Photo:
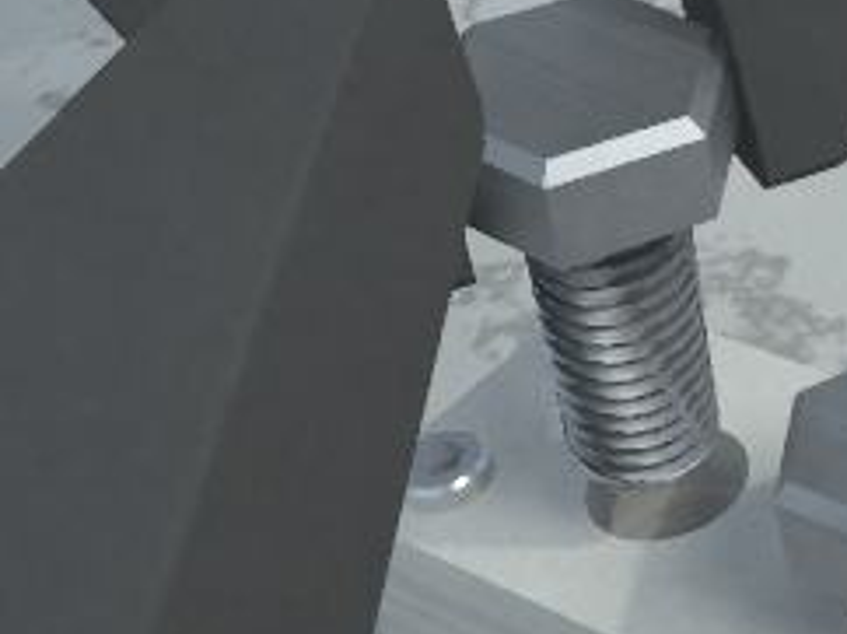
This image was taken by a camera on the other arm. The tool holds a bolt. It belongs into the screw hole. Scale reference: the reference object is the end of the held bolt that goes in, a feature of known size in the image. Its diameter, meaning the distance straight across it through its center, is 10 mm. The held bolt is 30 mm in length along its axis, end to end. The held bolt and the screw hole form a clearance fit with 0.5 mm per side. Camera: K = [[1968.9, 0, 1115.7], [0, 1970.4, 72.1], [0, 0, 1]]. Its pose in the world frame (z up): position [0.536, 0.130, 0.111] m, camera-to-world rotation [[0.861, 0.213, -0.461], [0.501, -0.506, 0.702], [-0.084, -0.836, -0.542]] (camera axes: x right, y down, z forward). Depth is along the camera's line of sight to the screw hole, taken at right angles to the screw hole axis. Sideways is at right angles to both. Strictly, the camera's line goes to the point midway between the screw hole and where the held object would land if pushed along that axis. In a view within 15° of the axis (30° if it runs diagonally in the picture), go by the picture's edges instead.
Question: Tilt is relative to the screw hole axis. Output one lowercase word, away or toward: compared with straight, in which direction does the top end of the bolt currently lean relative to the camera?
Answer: toward
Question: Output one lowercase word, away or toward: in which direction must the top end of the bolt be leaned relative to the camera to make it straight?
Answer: away
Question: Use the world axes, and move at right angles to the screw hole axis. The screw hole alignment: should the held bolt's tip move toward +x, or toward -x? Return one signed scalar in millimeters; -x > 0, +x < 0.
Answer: 0.8
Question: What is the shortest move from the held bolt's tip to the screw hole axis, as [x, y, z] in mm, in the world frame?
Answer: [-0.8, 1.4, 0.0]
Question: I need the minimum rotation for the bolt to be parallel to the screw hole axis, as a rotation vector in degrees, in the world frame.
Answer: [-1, -8, 0]
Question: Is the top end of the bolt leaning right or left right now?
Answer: Right
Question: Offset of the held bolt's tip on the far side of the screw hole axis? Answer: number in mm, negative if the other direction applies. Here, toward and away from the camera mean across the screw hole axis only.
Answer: -1.5
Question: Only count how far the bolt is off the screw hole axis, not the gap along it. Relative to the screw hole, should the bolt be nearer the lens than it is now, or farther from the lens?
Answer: Farther
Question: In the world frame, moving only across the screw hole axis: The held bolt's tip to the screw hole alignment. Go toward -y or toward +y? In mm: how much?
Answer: +y, 1.4 mm
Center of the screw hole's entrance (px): (667, 480)
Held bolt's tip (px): (645, 435)
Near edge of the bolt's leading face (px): (659, 489)
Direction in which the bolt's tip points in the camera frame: [-0.03, 0.79, 0.62]
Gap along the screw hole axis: 5.6 mm
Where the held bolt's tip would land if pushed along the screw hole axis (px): (663, 497)
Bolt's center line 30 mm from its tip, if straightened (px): (532, 49)
